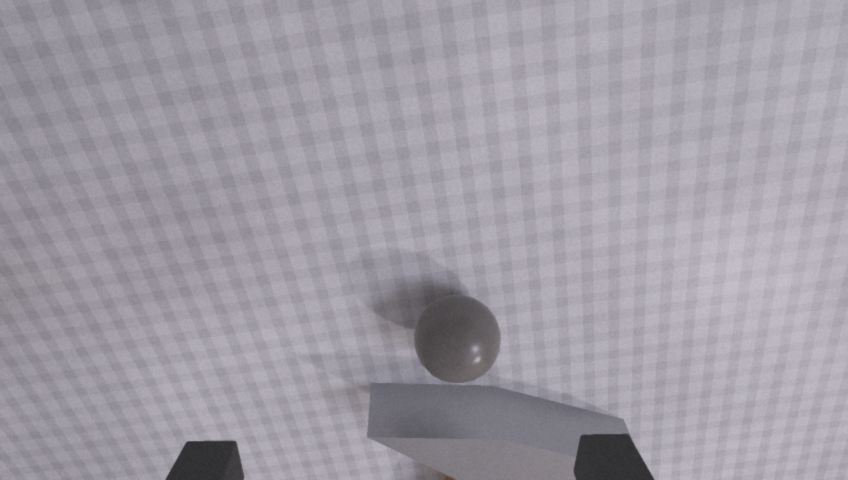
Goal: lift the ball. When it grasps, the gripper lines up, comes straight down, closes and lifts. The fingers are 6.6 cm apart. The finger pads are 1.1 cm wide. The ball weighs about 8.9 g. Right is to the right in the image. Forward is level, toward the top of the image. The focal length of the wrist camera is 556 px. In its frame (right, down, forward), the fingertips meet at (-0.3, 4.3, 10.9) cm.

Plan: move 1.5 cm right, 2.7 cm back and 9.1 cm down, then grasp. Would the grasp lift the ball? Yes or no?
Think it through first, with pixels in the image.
Open fingertips: (359, 301) and (540, 299)
Their height above the table: 0.2 cm
Way in: clear.
The fingers overlap it by 2.8 cm from their tips.
Width at the pads: 3.0 cm
Once gripped, the pads press on it about 10° from head-on.
Weight: about 8.9 g
Center of mass: (457, 338), 0.7 cm horizontally from the middle of where it's gripped
The pads can hold that.
Answer: Yes
